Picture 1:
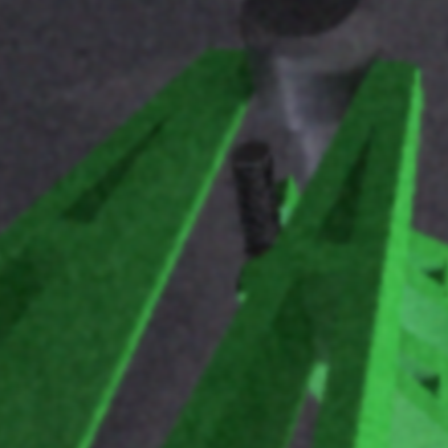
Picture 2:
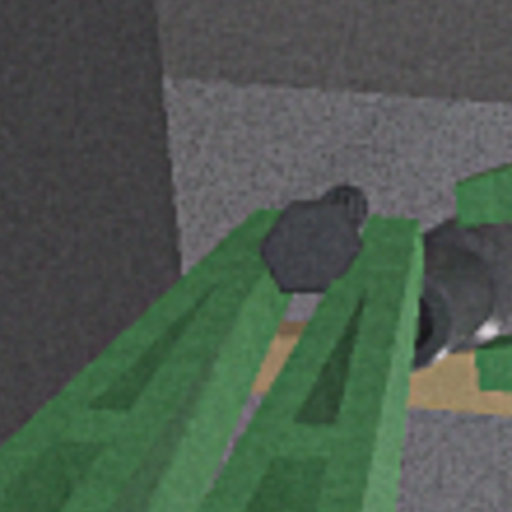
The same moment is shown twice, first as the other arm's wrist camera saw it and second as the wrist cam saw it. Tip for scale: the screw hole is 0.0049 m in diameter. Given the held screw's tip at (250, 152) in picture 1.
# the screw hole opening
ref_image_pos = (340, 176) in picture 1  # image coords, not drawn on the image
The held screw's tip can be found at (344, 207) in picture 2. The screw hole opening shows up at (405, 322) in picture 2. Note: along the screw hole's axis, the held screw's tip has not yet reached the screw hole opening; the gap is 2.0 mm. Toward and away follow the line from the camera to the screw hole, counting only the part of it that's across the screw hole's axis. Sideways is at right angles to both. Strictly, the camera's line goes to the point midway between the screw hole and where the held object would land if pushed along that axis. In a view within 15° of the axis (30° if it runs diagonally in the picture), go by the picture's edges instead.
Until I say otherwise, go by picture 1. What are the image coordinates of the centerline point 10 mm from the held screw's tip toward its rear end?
(262, 230)
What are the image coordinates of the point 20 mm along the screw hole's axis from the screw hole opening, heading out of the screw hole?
(364, 299)
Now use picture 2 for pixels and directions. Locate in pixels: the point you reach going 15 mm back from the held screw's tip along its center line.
(316, 240)
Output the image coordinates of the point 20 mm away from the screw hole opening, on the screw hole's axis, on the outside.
(322, 383)
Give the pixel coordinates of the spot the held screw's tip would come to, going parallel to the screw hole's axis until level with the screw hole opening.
(352, 203)
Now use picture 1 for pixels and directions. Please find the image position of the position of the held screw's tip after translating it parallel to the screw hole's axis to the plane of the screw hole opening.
(246, 139)
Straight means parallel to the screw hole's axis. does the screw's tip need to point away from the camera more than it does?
no
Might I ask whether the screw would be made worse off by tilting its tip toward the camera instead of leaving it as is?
No
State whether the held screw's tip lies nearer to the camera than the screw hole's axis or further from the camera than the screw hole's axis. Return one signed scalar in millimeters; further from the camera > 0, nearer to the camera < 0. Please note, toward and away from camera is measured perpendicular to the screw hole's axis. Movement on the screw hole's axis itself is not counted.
7.7
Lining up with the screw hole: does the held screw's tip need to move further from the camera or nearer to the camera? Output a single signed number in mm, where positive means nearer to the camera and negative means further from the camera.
7.7
